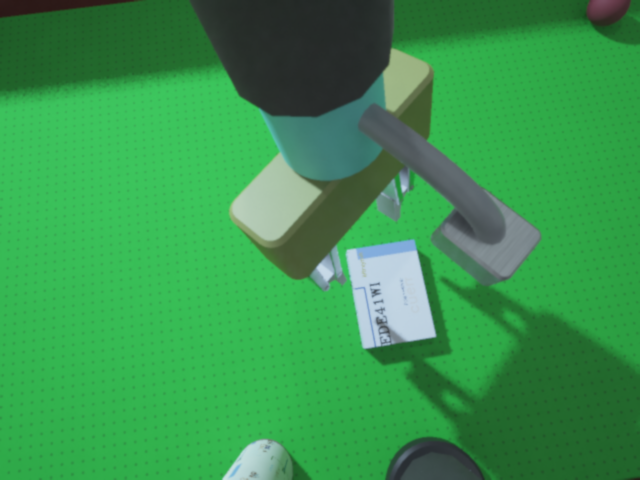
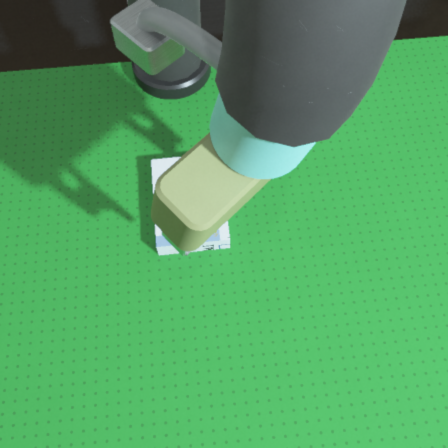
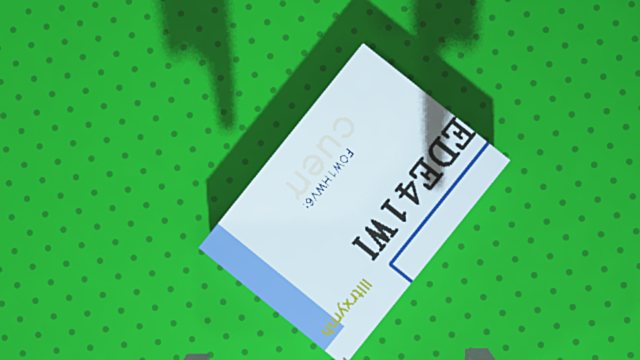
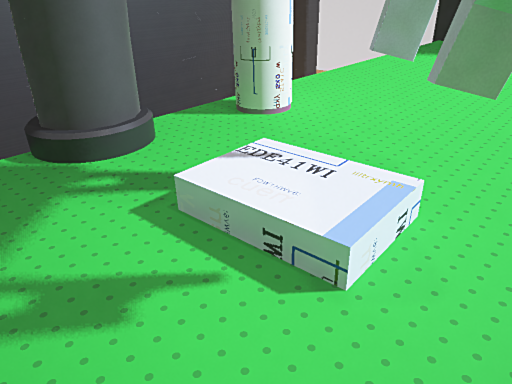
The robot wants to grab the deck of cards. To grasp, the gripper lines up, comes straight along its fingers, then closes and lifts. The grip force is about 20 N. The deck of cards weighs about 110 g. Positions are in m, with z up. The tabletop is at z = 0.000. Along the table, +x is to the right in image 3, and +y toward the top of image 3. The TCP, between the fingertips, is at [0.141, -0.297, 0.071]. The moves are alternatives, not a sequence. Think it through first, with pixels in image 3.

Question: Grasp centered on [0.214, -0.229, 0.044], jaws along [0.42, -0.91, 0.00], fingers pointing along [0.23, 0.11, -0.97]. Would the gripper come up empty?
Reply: Open fingertips: [516, 49] and [608, 242]
Their height above the table: 0.044 m
Way in: clear.
Between the pads: nothing. They close 0.082 m to the side of it.
Answer: Yes.

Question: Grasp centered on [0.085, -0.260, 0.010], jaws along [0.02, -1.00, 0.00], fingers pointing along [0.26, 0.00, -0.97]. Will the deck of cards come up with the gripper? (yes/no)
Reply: Open fingertips: [191, 143] and [194, 320]
Their height above the table: 0.010 m
Way in: clear.
The fingers overlap it by 0.008 m from their tips.
They meet a corner or a slope.
That's too steep for friction to hold.
Answer: no
